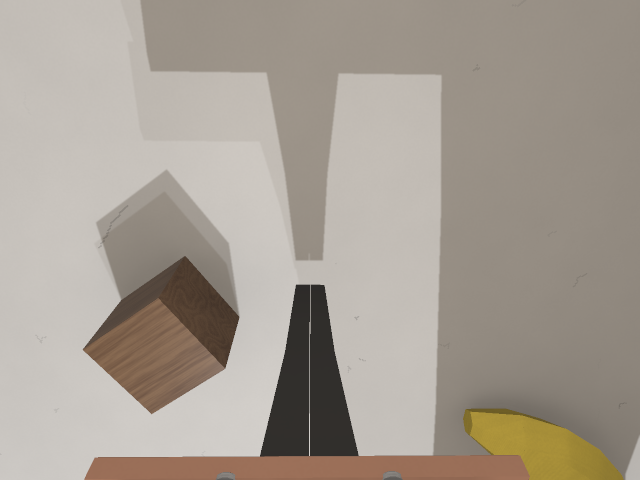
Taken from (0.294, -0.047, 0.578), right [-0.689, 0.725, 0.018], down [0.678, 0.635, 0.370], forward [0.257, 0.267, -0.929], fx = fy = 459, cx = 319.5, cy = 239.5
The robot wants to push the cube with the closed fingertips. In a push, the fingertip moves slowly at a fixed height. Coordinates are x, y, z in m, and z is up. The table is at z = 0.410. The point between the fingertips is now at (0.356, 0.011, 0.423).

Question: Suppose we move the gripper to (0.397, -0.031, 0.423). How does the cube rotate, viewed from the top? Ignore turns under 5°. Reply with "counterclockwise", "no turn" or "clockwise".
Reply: counterclockwise

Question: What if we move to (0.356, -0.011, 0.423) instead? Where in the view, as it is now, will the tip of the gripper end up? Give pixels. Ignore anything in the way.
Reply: (267, 259)

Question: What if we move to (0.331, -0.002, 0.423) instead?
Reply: (330, 228)
